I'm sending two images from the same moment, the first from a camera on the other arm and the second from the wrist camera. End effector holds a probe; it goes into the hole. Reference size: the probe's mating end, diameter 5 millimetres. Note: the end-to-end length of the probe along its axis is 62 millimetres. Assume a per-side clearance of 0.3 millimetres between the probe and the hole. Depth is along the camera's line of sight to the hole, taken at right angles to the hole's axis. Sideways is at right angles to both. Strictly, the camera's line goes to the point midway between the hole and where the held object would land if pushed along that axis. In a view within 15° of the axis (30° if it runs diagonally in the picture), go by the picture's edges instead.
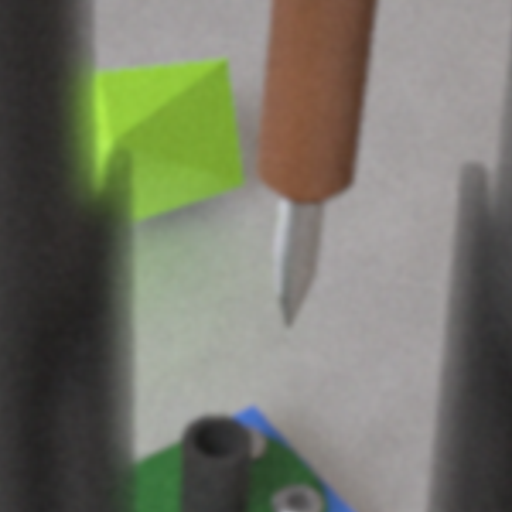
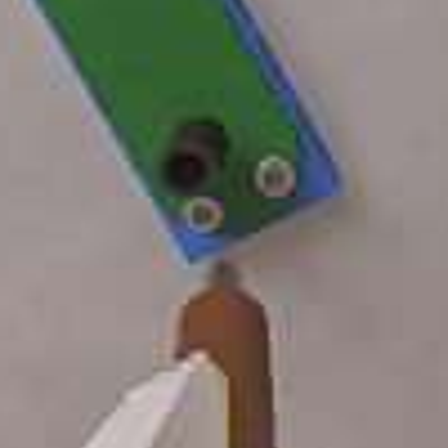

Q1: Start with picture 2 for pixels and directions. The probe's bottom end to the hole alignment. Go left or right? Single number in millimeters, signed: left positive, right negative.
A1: +9.2
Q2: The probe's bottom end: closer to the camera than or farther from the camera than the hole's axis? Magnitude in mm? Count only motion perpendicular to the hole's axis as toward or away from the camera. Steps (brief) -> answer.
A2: Picture 2: leading end at (223, 260), hole at (186, 171)
Picture 1: leading end at (288, 325), hole at (217, 440)
Let g be the gap along the axis, d the offset away from picture 2's camera, and s the offset to the right in picture 2
s ≈ 9.2 mm
In picture 2 it looks 8.0 mm out along the axis: 0.33 g + 0.94 d - 0.07 s = 8.0
In picture 1 it looks 13.3 mm out along the axis: 0.68 g - 0.2 d + 0.71 s = 13.3
Solving: g = 11.5 mm, d = 5.2 mm
So: 5.2 mm farther
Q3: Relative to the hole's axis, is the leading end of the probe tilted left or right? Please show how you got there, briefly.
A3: Leading end at (223, 260)
30 mm back along its center line: (223, 366)
If it were straight, that would be at (188, 354)
The difference has a component of 36.3 px right
At about 9.06 px/mm, that's 36.3 / 9.06 = 4.0 mm
Its back end leans asin(4.0 / 30) = 8° that way, so its leading end points left
So: left
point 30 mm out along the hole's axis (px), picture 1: (227, 245)
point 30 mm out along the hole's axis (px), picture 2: (147, 246)
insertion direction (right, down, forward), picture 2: [0.13, -0.30, 0.95]
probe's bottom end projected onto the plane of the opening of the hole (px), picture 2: (234, 230)
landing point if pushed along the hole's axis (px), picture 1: (282, 396)
